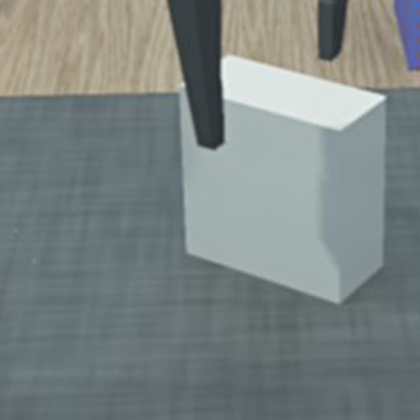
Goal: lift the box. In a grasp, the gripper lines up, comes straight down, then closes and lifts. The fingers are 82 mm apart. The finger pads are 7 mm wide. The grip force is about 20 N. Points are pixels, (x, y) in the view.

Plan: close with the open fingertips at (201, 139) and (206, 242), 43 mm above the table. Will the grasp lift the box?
No.
